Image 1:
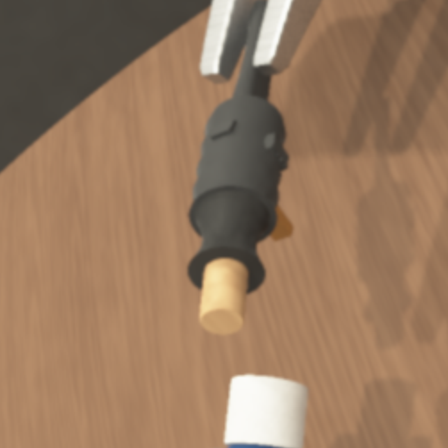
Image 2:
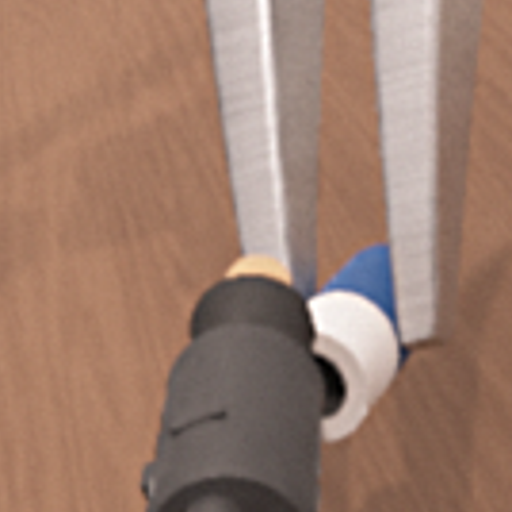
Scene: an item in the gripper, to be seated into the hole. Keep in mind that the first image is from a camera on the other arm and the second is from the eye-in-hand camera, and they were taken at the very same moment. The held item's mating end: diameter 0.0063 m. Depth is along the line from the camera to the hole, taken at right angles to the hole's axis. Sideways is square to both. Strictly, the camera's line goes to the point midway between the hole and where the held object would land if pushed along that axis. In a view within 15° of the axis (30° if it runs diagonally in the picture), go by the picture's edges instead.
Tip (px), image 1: (221, 321)
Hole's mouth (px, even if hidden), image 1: (270, 385)
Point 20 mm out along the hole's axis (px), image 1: (289, 253)
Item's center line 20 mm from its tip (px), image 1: (234, 207)
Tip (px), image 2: (259, 284)
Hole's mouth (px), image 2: (313, 385)
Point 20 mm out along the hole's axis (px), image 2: (232, 483)
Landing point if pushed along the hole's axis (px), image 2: (282, 261)
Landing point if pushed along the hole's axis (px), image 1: (215, 364)

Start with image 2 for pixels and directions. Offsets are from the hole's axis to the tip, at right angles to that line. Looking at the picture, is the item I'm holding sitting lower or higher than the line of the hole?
higher

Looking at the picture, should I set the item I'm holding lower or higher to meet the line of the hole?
lower

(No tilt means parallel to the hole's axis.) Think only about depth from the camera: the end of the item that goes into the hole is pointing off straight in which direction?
Away from the camera

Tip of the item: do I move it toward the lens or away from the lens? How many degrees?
Toward the lens, 7°

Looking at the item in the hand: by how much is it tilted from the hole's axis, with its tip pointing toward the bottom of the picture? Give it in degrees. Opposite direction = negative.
-19

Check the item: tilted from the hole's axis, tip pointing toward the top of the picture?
Yes

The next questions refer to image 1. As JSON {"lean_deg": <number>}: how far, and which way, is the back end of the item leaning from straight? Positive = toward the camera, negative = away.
{"lean_deg": -20}

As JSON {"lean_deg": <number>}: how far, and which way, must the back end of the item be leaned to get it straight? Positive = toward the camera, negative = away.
{"lean_deg": 20}
